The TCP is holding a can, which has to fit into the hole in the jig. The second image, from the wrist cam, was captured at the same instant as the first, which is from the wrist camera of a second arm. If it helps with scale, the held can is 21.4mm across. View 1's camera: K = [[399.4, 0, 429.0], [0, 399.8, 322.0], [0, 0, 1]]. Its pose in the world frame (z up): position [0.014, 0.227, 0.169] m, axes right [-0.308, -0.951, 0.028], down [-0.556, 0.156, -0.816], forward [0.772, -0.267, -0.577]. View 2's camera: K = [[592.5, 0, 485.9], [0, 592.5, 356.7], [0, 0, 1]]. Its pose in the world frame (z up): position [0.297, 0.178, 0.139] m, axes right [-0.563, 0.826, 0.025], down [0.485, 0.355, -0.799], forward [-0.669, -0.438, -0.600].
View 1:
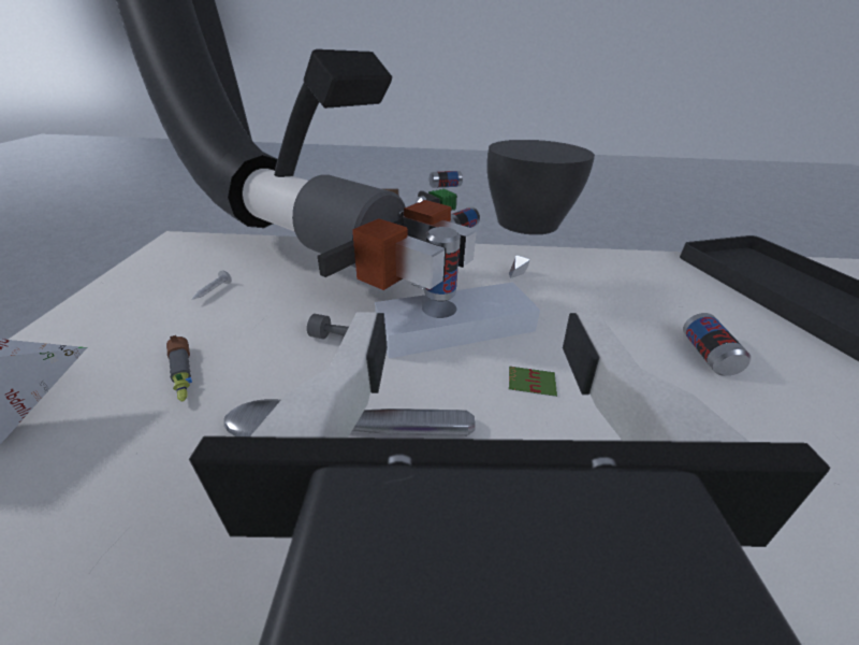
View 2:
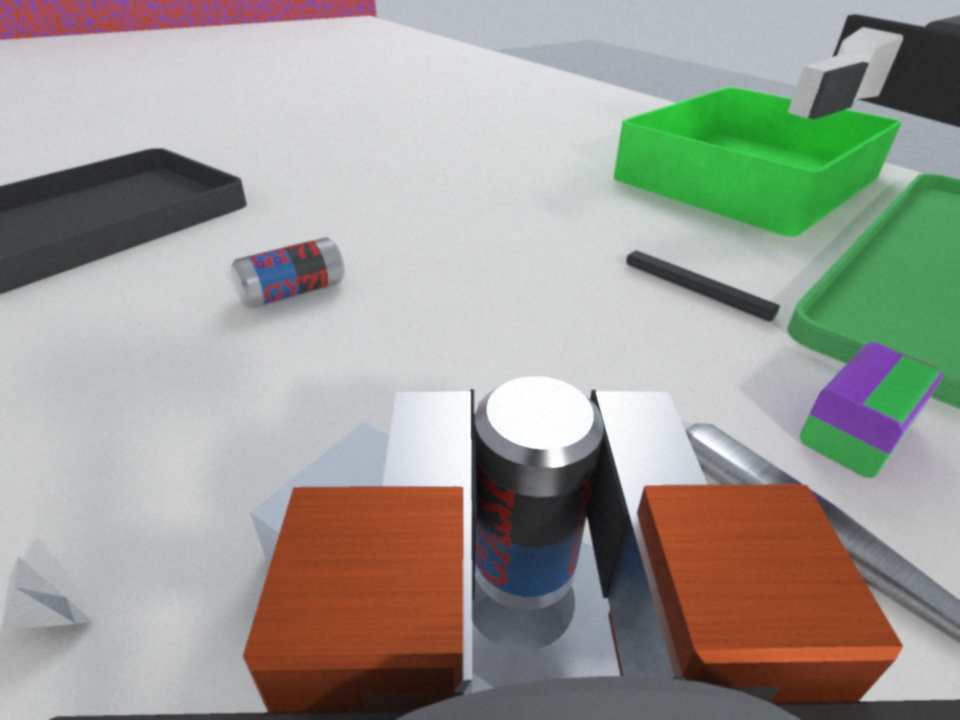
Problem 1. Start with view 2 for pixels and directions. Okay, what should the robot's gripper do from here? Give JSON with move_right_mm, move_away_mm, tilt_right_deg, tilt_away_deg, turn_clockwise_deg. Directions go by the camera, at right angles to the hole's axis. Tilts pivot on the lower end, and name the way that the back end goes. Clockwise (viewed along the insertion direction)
{"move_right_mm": 0.0, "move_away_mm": 0.0, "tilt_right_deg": 0, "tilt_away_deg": 0, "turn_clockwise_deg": 0}
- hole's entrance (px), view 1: (439, 308)
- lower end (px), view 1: (440, 294)
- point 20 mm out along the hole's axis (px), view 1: (440, 282)
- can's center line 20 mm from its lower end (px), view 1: (441, 267)
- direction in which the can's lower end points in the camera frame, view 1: [-0.03, 0.82, 0.58]
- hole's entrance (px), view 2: (520, 596)
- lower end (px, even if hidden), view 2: (523, 567)
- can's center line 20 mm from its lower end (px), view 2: (529, 505)
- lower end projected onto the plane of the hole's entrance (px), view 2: (520, 596)
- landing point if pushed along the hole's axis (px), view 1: (439, 308)
